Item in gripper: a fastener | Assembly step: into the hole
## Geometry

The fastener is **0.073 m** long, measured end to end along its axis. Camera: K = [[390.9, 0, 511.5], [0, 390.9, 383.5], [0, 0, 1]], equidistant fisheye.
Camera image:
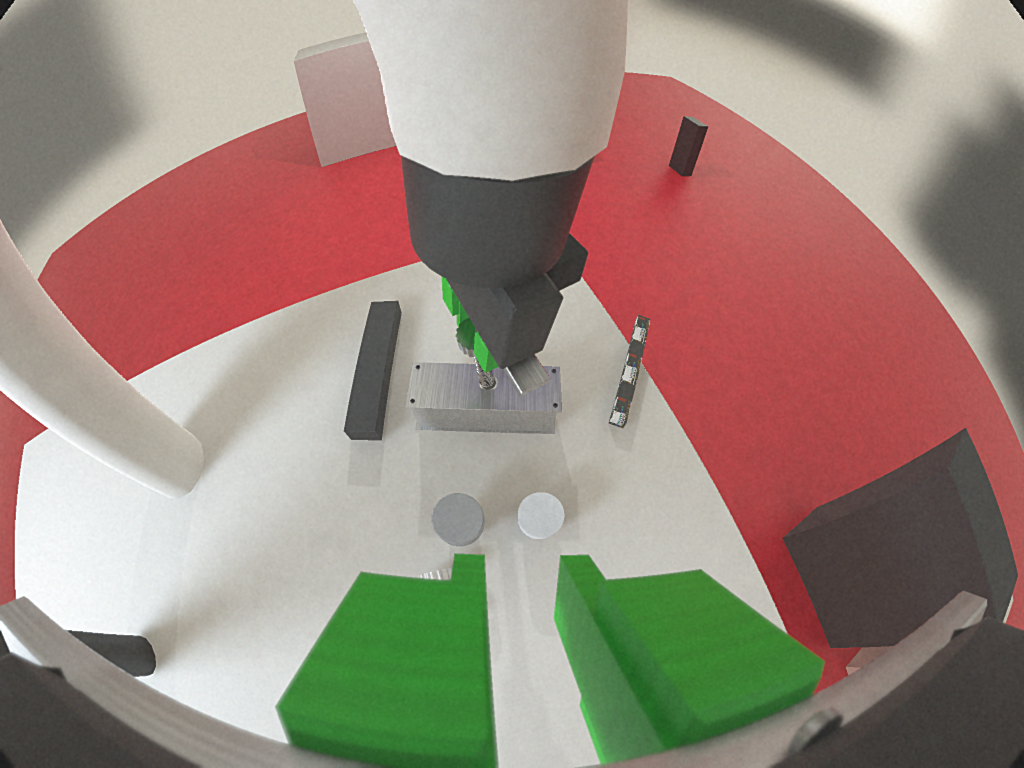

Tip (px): (486,381)
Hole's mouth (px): (488,382)
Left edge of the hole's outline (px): (480,382)
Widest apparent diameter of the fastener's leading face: 14 px
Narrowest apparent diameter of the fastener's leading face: 12 px
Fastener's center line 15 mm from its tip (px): (485,372)
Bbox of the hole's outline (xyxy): [480, 375, 495, 388]
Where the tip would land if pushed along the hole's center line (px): (486,383)
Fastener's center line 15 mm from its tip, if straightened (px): (486,371)
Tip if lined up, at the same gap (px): (488,380)
